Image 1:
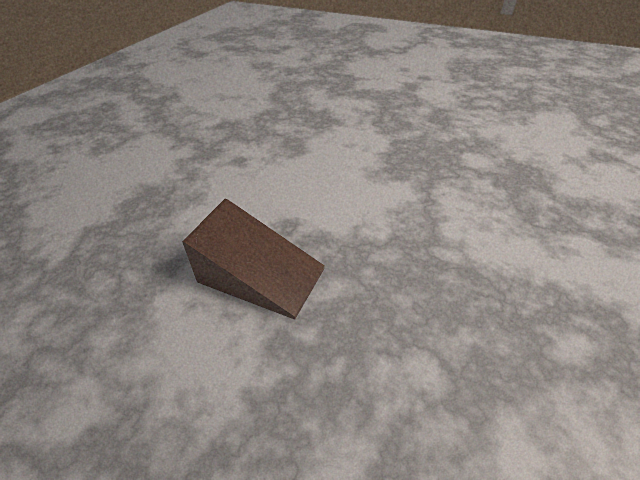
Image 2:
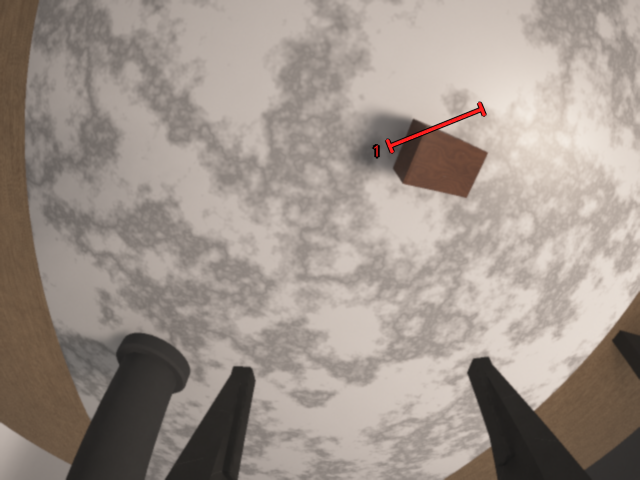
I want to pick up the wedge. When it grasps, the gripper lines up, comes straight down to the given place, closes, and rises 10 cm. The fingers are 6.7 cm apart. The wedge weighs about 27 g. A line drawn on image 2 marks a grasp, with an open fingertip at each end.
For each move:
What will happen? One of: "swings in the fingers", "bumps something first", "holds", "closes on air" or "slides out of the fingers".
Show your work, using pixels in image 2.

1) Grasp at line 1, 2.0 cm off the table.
Open fingertips: (389, 146) and (481, 109)
Way in: clear.
The fingers overlap it by 1.3 cm from their tips.
They meet a corner or a slope.
That's too steep for friction to hold.
Answer: slides out of the fingers
